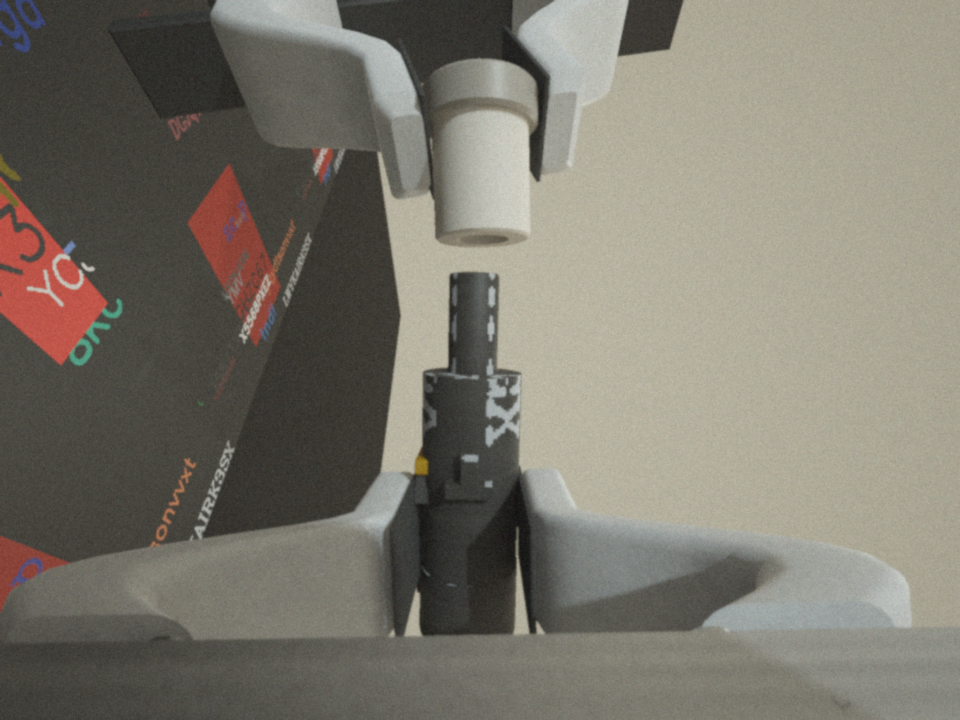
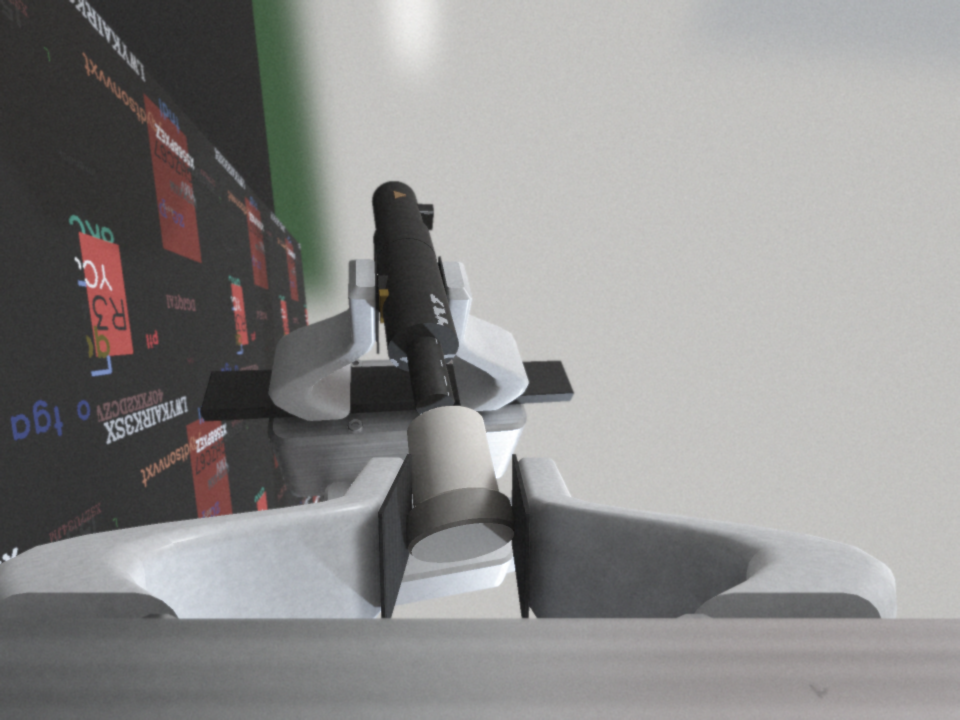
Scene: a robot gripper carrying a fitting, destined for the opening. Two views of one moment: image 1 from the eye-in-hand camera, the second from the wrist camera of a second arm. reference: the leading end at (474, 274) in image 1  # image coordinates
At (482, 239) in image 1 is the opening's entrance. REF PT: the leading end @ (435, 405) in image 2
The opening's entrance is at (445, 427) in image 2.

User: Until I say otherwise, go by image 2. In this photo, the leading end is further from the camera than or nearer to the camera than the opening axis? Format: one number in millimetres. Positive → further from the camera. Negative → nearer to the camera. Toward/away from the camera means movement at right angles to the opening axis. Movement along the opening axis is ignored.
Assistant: 0

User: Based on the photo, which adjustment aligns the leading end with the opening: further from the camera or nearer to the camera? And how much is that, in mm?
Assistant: 0 mm

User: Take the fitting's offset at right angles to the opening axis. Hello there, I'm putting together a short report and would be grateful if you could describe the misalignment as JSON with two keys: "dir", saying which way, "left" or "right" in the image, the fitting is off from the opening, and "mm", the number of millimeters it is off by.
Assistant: {"dir": "left", "mm": 2}

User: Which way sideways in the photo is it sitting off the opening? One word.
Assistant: left

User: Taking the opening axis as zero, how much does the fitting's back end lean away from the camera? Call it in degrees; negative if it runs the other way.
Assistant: -1

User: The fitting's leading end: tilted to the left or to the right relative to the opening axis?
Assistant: Right
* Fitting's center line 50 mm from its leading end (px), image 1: (468, 553)
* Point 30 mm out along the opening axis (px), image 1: (486, 413)
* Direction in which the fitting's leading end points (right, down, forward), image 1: [0.02, -1.00, -0.09]
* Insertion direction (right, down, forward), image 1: [-0.02, -1.00, -0.09]
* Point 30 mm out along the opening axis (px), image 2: (430, 327)
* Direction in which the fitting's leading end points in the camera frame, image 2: [0.23, 0.74, -0.63]
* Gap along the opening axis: 6 mm
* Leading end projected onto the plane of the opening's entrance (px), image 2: (438, 427)
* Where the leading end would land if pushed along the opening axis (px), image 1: (473, 240)

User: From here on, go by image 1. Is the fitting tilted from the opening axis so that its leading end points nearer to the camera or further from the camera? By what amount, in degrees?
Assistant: 0°

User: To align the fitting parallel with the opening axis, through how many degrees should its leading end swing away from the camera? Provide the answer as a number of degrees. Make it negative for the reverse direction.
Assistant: 0

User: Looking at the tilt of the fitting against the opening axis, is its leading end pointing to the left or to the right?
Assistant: Right
